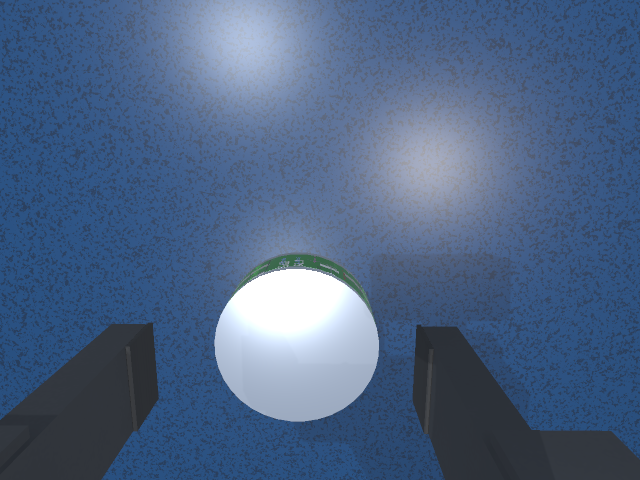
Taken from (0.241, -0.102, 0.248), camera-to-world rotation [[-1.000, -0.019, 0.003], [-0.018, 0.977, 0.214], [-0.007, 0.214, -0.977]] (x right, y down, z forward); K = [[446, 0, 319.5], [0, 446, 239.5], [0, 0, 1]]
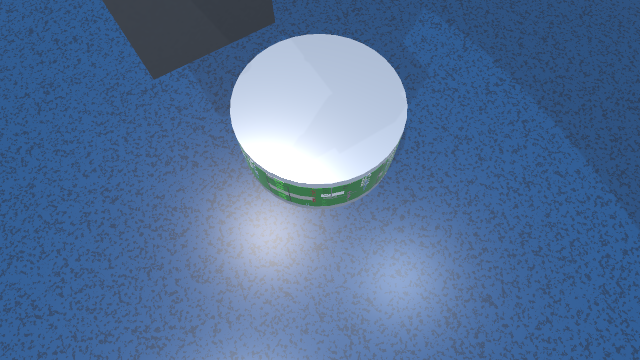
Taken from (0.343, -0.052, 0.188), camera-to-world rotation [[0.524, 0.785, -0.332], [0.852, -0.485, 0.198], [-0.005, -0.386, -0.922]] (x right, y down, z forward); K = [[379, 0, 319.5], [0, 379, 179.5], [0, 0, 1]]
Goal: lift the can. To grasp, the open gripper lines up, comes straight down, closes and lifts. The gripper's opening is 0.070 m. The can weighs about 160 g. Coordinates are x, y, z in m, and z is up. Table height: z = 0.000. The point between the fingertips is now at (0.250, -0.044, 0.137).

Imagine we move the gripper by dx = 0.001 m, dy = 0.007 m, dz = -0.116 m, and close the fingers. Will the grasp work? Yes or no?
No

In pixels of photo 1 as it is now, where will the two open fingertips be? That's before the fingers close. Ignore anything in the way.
(235, 267) and (367, 268)

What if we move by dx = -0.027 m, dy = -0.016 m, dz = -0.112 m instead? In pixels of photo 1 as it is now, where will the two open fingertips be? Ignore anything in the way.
(288, 226) and (425, 227)

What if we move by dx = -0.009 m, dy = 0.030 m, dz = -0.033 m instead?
(220, 393) and (415, 395)
